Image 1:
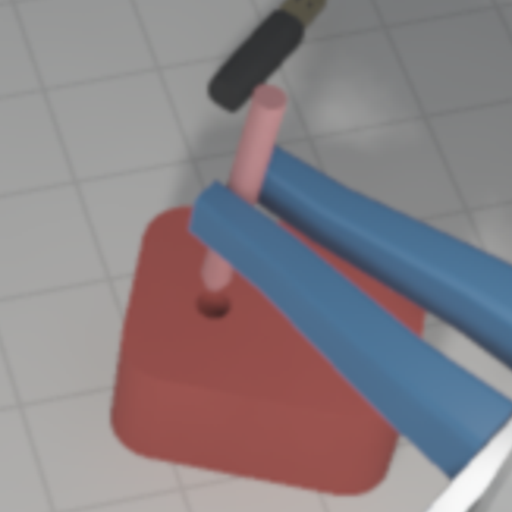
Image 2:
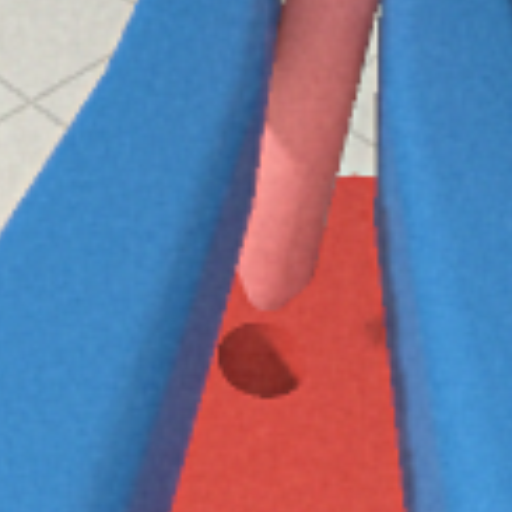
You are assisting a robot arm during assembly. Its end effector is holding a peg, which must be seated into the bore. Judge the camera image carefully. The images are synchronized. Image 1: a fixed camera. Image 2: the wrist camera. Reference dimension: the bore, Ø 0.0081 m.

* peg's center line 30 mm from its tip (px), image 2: (325, 21)
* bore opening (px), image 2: (262, 359)
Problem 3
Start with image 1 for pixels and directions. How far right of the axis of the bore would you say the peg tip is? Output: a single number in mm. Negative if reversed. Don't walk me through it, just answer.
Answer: -0.8
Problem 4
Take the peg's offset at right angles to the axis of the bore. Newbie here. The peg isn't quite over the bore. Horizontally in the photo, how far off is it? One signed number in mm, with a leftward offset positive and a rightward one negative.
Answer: +0.8 mm
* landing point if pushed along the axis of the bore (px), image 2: (262, 350)
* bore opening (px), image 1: (213, 304)
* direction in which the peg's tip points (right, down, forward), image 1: [-0.06, 0.60, 0.80]
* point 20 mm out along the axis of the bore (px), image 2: (276, 185)
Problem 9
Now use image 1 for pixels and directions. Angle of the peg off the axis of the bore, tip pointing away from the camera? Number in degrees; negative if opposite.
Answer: -4
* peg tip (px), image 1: (213, 285)
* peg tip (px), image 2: (267, 294)
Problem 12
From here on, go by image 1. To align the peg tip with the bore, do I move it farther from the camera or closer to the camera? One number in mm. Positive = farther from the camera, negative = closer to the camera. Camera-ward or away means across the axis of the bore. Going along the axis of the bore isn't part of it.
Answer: -0.4
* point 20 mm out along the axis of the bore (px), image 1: (223, 253)
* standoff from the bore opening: 6.8 mm
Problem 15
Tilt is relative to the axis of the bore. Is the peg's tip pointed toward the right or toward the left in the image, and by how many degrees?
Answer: Toward the left, 4°
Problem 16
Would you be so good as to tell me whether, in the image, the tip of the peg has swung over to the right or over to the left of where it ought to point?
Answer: It has swung 4° over to the left.
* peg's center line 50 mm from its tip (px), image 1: (257, 139)
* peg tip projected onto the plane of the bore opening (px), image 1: (210, 302)
